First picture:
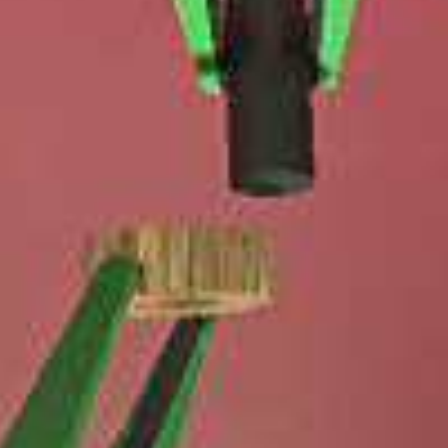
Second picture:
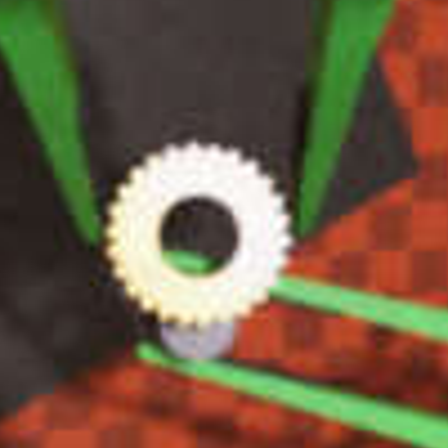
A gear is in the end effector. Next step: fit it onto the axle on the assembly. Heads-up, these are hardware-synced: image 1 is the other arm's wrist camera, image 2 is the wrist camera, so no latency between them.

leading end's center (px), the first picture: (178, 242)
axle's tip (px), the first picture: (272, 184)
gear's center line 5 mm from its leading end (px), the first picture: (179, 274)
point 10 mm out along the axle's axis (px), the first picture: (274, 249)
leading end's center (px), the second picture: (199, 235)
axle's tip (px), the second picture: (198, 322)
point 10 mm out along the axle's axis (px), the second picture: (201, 327)
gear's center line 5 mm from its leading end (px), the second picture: (199, 235)
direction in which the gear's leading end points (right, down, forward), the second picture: [-0.06, -0.11, 0.99]
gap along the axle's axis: 7 mm
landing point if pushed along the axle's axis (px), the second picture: (197, 235)
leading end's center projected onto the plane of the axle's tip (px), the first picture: (177, 195)
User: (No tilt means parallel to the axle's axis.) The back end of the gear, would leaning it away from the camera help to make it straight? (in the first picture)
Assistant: No
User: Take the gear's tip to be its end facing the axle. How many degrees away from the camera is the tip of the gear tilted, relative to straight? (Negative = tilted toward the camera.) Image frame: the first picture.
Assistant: -2.6°
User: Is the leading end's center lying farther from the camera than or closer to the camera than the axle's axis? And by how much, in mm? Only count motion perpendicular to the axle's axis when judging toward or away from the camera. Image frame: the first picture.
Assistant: 5 mm farther
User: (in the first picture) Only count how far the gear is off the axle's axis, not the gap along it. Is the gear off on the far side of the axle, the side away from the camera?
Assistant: Yes
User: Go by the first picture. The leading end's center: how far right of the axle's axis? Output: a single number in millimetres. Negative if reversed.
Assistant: -14
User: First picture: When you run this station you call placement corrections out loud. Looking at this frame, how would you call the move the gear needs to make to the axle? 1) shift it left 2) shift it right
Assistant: 2
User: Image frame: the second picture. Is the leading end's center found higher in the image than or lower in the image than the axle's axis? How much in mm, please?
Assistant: 15 mm higher
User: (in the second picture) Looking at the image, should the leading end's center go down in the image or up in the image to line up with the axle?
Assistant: down
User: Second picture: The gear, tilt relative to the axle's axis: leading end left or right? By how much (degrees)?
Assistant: 2.8° right
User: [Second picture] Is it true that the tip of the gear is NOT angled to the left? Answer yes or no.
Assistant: yes
